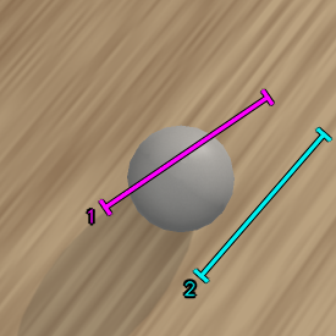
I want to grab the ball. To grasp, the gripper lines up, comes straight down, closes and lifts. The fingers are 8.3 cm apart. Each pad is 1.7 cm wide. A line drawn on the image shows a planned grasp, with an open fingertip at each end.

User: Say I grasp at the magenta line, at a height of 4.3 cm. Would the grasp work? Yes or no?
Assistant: No
